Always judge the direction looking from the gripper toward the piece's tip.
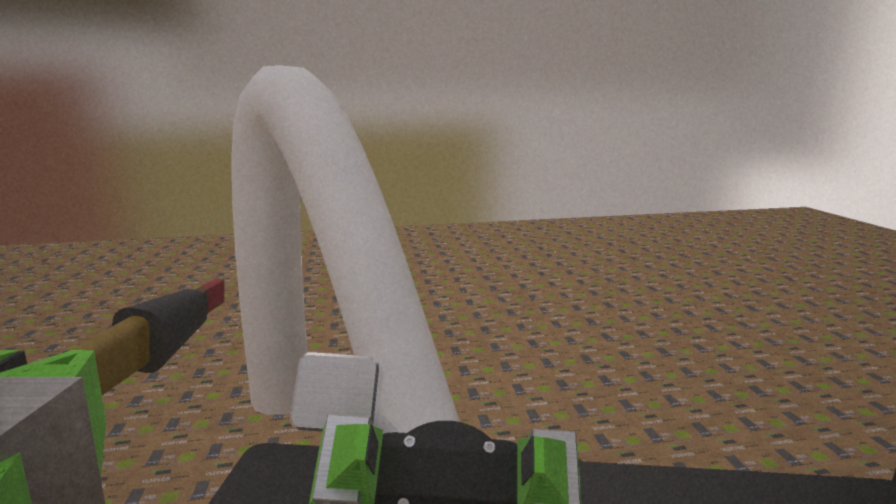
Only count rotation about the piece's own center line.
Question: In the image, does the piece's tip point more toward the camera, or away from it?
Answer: away

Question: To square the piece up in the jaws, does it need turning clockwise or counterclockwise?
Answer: counterclockwise
